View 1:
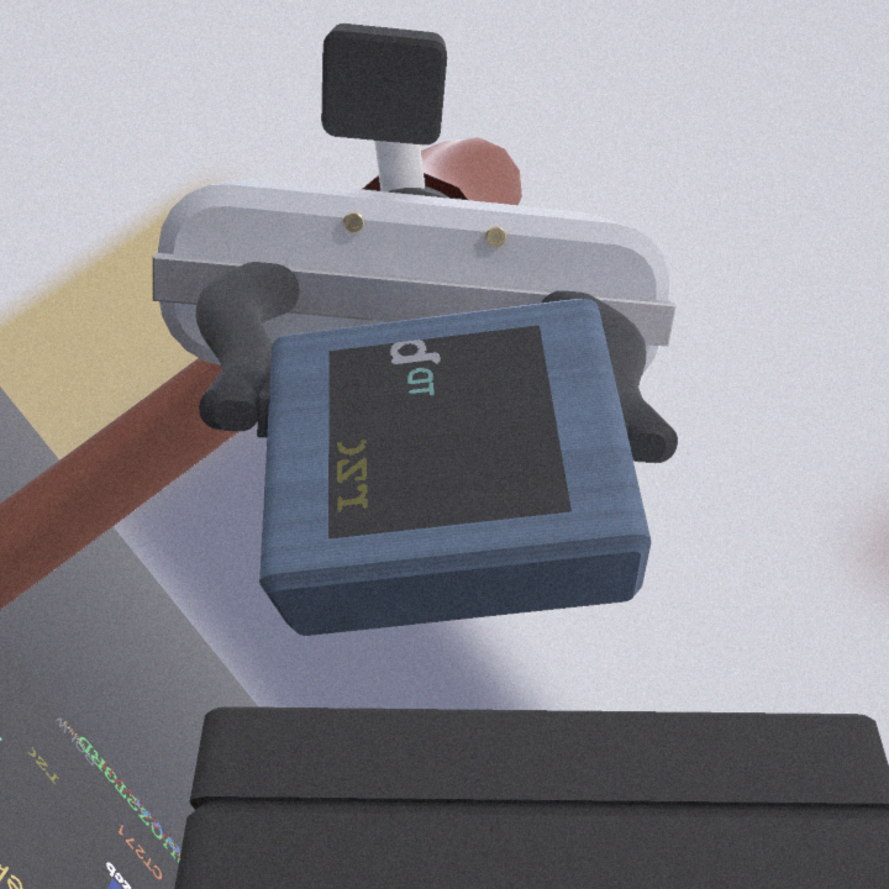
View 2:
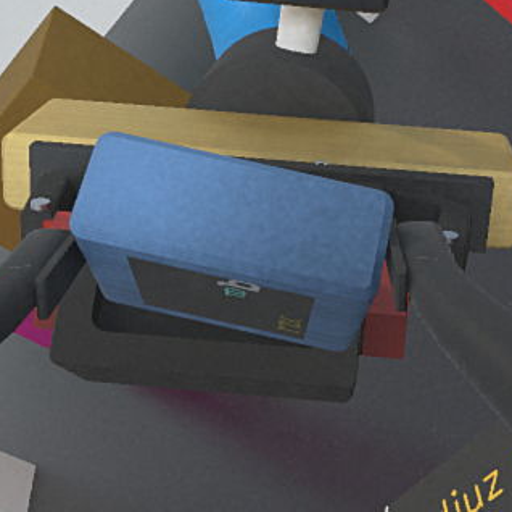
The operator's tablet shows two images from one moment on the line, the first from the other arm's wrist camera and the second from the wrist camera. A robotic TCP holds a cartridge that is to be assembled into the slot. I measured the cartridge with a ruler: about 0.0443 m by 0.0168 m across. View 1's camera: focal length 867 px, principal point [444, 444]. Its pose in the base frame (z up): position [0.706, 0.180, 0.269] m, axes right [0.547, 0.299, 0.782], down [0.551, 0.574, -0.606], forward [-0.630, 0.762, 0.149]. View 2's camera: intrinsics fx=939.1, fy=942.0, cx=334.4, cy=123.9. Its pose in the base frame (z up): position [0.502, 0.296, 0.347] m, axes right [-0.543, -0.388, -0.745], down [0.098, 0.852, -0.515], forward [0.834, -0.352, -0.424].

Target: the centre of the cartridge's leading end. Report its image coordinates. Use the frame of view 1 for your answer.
[459, 596]

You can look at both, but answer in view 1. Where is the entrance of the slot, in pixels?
[526, 764]

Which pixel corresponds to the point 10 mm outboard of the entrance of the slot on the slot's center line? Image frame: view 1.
[521, 671]

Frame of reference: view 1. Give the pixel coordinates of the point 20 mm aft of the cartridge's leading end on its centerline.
[447, 454]

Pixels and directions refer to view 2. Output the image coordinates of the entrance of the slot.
[211, 293]

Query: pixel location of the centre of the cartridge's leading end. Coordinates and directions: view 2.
[235, 282]

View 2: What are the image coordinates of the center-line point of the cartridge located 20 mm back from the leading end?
[235, 248]

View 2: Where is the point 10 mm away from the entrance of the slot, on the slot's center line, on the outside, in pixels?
[205, 282]

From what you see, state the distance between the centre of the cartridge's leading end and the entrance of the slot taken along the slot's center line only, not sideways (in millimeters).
19.7

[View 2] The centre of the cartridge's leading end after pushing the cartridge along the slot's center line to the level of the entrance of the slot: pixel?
[244, 304]

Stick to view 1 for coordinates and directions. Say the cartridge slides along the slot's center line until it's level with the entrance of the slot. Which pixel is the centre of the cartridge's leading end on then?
[460, 768]

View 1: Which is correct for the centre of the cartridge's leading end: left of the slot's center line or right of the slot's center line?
left

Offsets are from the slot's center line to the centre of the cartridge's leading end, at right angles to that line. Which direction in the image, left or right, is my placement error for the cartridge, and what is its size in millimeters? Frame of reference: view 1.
Left, 6.8 mm

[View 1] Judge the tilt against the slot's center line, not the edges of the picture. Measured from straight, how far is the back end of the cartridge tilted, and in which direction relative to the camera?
3.4°, toward the camera

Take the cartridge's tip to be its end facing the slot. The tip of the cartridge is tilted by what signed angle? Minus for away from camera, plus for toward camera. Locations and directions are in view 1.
-3.4°

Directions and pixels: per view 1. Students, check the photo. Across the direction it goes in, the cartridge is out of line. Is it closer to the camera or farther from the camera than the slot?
Farther

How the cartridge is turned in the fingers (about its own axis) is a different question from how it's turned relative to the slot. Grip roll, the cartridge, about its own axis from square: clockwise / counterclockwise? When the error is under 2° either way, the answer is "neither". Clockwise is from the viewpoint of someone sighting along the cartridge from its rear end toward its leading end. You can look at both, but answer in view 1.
clockwise

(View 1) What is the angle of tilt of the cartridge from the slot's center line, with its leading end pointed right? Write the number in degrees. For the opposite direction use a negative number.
4.2

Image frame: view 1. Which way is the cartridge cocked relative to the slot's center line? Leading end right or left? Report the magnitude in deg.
4.2° right

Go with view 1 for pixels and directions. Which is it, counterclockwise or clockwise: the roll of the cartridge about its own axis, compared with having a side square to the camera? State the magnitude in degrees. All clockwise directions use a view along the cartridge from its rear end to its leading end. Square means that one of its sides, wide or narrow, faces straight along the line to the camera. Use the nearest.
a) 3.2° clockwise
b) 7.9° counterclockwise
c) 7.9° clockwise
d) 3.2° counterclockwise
a

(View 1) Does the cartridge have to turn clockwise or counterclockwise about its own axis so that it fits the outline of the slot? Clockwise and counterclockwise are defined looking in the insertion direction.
counterclockwise
